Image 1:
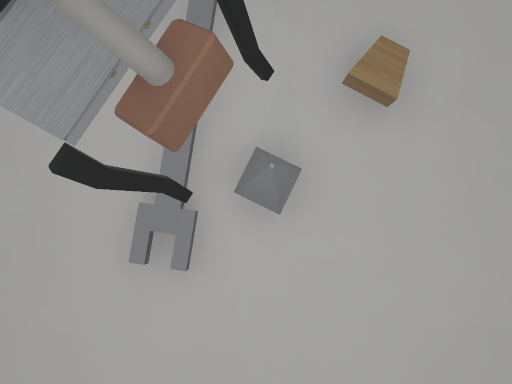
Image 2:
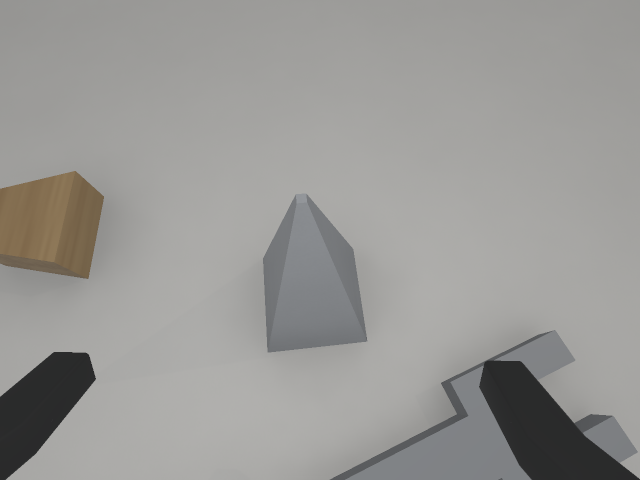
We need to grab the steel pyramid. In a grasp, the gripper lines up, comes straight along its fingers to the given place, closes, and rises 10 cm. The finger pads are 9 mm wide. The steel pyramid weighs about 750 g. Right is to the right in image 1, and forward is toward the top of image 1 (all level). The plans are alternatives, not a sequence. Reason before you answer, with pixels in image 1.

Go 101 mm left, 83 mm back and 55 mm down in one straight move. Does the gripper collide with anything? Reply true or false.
Path of the gripper's tip: [227, 134] to [117, 240]
Height above the table: 90 mm to 35 mm
Nothing is in the way.
Answer: false

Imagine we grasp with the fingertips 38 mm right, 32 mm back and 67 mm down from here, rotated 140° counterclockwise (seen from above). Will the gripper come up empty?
Open fingertips: [221, 199] and [326, 169]
Their height above the table: 23 mm
Way in: clear.
The fingers overlap it by 24 mm from their tips.
They meet a corner or a slope.
That's too steep for friction to hold.
Answer: Yes
